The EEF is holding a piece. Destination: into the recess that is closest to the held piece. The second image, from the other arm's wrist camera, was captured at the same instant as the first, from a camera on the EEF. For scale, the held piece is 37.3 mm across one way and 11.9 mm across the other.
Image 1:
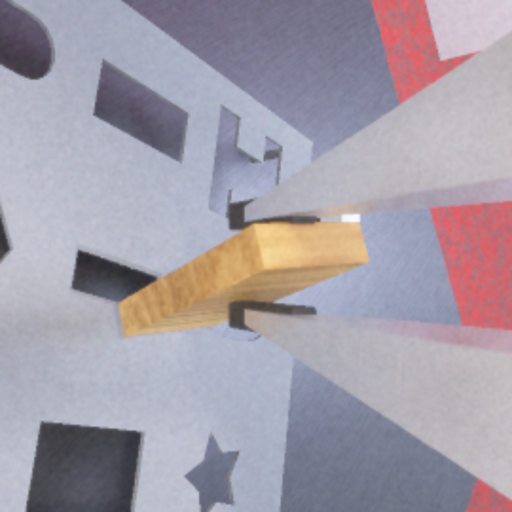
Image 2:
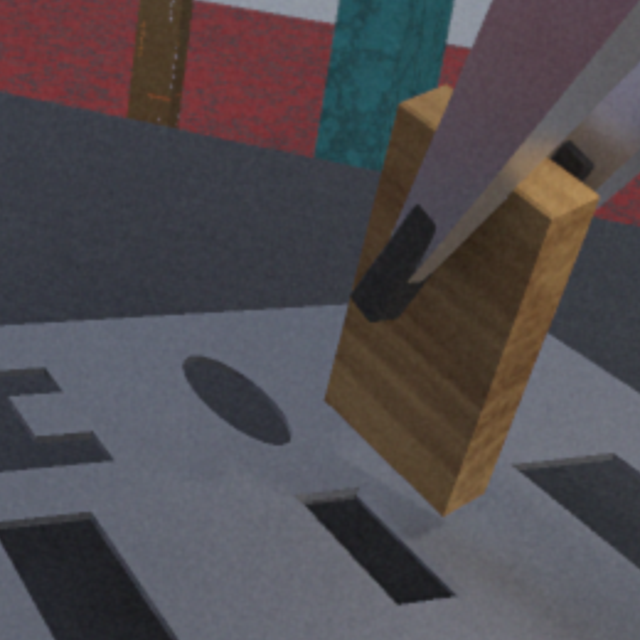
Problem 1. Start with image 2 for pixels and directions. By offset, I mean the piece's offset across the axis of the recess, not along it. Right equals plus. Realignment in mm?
-1.2 mm
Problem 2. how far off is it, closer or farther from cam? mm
farther, 15.3 mm
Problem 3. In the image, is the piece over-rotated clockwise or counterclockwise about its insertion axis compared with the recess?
counterclockwise
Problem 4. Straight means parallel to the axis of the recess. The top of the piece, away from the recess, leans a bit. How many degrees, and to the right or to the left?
4° to the right
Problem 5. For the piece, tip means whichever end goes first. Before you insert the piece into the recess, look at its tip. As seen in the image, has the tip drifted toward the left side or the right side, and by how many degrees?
The left side, 4 degrees
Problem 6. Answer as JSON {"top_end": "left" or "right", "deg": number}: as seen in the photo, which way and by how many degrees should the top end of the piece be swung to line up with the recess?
{"top_end": "left", "deg": 4}
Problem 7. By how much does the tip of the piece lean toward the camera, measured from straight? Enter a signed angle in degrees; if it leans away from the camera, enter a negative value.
-21°
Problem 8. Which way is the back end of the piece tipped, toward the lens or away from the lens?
Toward the lens
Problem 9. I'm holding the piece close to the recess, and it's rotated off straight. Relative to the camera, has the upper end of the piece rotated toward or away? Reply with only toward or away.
toward
